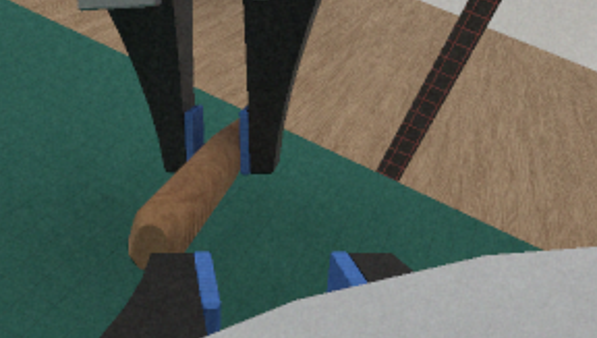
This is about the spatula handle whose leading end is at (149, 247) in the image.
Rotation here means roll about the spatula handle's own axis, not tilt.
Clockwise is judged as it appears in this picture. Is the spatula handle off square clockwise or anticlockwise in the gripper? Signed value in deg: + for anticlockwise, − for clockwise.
-20
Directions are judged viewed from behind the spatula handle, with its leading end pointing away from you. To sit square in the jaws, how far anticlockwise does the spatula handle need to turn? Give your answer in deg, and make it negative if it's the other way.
-20
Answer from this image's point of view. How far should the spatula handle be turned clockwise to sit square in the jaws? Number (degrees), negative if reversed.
-20
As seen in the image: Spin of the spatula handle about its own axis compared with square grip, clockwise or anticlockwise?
clockwise
